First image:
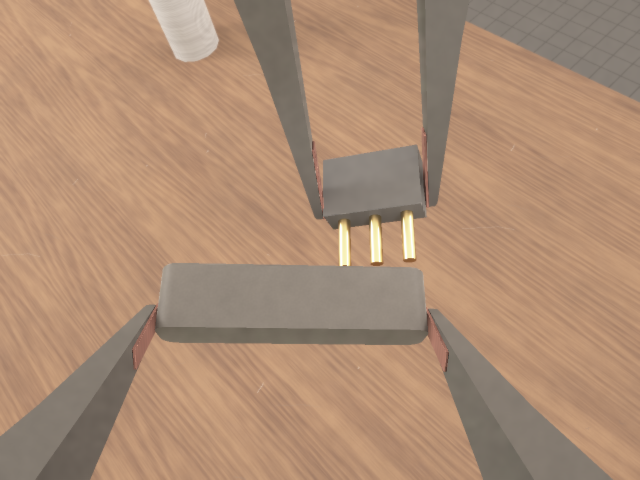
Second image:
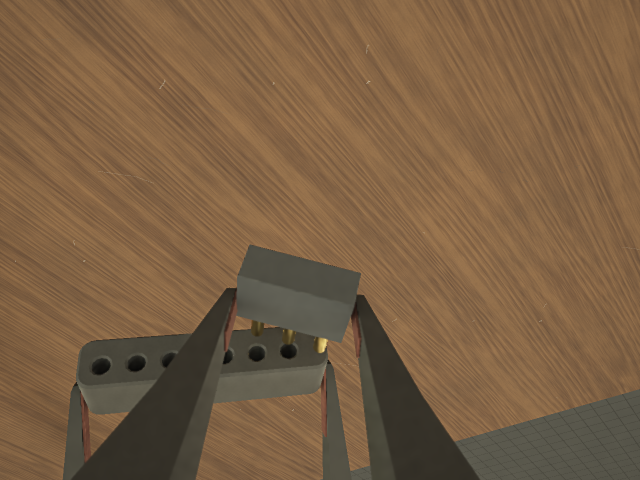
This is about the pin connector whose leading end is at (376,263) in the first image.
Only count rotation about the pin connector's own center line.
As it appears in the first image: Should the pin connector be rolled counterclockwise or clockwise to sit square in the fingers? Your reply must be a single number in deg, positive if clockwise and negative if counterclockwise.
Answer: +11

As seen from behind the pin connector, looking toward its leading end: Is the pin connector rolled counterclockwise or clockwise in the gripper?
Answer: Clockwise

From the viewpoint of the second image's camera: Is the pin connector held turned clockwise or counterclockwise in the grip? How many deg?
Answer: 11° clockwise
